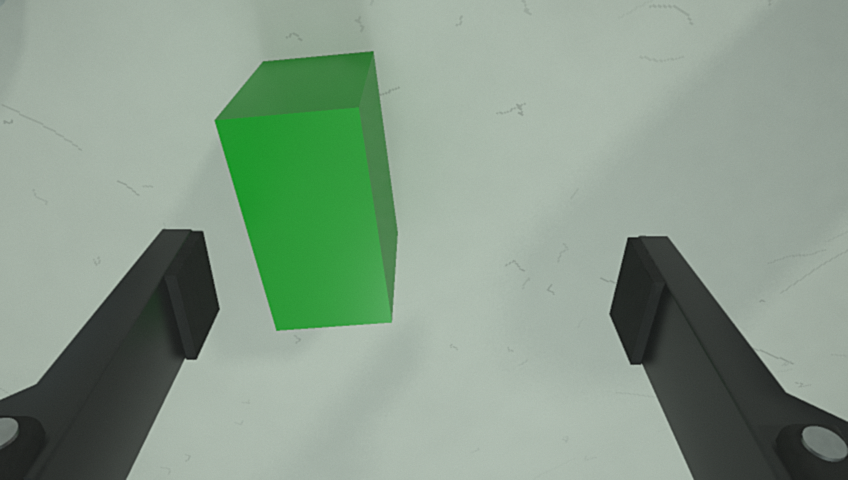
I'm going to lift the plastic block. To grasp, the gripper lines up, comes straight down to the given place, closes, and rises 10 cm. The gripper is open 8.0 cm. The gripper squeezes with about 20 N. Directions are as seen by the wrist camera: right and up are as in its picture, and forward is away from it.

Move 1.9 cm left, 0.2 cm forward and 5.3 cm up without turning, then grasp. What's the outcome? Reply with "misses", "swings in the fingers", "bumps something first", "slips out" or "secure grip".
misses

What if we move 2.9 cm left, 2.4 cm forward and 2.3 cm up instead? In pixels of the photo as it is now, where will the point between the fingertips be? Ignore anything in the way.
(295, 173)

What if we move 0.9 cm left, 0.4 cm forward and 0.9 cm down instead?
(371, 318)

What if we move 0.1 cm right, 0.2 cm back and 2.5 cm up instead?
(421, 147)

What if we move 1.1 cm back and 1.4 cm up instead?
(415, 196)

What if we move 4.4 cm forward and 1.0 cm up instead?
(418, 229)
